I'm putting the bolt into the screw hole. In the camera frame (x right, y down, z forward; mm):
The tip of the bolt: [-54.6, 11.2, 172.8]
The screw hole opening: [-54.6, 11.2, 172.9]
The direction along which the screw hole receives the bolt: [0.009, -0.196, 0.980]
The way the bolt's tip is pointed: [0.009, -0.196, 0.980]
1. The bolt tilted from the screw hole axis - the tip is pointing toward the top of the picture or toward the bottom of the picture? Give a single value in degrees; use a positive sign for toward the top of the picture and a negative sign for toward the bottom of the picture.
0

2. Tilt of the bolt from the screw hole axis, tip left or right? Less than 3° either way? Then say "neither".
neither

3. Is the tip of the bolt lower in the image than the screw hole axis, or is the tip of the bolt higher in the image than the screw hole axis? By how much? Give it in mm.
0.0 mm
